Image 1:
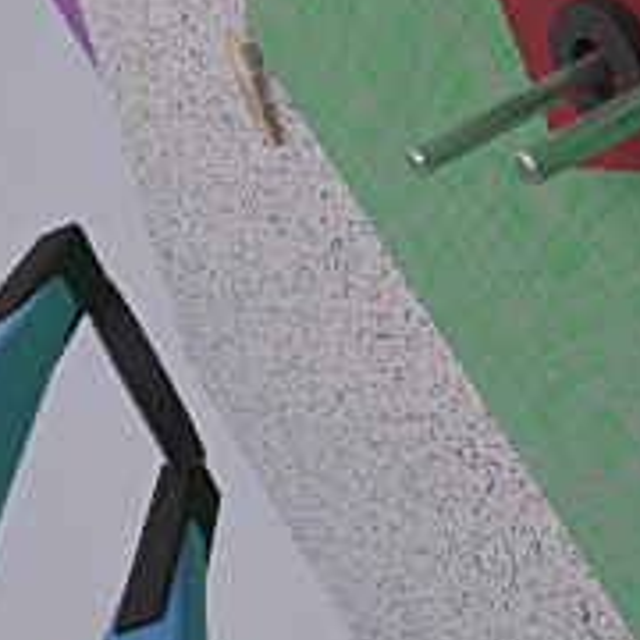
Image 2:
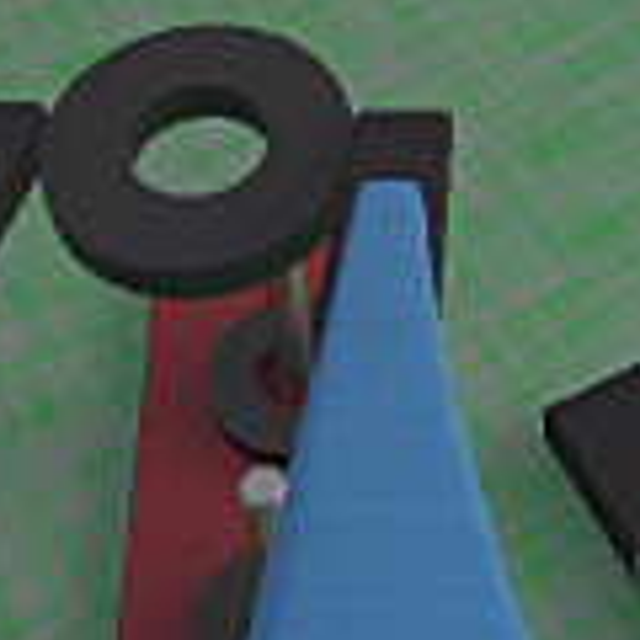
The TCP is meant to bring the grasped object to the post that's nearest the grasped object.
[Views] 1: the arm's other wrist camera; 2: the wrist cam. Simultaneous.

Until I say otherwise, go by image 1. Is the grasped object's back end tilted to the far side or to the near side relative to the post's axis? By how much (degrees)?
0 degrees
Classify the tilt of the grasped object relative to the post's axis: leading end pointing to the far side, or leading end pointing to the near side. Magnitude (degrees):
0 degrees
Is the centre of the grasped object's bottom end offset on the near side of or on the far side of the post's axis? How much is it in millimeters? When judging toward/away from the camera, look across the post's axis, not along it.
0.6 mm to the near side
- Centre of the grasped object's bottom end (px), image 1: (157, 367)
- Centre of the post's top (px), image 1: (523, 170)
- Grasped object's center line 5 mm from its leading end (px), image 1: (129, 382)
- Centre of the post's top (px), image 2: (261, 485)
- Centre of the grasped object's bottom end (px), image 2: (203, 171)
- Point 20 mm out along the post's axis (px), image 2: (247, 415)
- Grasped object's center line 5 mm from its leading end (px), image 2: (197, 142)
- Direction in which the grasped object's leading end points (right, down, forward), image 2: [0.00, 0.70, 0.72]
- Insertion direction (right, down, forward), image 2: [0.00, 0.70, 0.72]
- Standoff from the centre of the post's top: 73.5 mm
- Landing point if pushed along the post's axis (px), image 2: (266, 488)
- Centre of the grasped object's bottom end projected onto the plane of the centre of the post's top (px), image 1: (523, 167)
